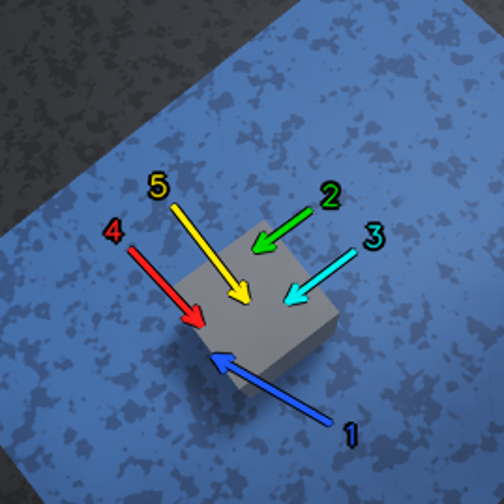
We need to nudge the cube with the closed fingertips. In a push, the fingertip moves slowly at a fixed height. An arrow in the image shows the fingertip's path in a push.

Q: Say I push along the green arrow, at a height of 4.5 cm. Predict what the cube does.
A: It slides, and turns counterclockwise by about 15° (seen from above).
